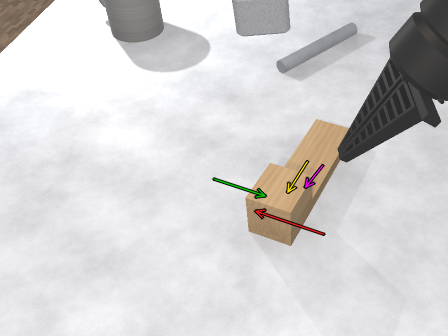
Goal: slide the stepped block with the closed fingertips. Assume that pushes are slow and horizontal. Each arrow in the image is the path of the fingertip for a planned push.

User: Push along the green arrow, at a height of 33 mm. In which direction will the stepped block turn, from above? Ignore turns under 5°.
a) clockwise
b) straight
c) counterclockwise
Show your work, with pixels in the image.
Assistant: The push goes from (214, 179) to (264, 195).
In the image, it goes mostly right.
The center of mass is at (296, 184). Projected to the push's height, it's at (296, 172).
The push's line passes below the center of mass.
Pushing right, below the center of mass, turns it counterclockwise.
Answer: c
